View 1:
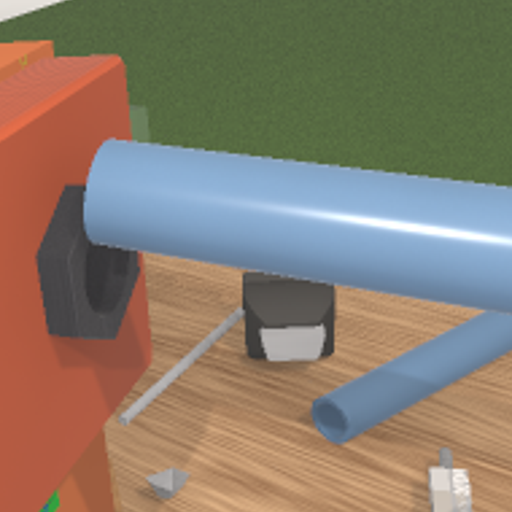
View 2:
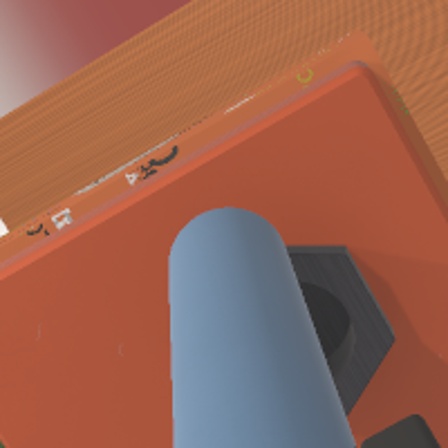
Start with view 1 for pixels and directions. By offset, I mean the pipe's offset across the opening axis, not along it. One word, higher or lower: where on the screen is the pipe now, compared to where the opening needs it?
higher
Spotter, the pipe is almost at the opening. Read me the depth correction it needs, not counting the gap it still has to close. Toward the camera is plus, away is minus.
-10.6 mm
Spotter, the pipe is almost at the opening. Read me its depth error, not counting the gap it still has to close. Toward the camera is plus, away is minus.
+10.6 mm
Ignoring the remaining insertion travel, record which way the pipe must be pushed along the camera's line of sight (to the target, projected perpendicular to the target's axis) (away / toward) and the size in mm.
Away, 10.6 mm
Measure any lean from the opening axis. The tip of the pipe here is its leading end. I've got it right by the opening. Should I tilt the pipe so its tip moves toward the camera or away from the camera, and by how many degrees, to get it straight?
Tip away from the camera, 6°
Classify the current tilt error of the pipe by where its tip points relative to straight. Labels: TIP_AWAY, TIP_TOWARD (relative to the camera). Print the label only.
TIP_TOWARD
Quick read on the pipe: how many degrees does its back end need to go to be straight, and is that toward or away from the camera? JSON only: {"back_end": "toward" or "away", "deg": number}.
{"back_end": "toward", "deg": 6}
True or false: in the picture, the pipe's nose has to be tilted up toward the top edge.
False
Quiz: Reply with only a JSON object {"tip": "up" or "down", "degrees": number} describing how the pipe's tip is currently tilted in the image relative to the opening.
{"tip": "up", "degrees": 5}
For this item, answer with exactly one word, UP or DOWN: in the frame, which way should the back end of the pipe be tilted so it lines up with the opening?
UP
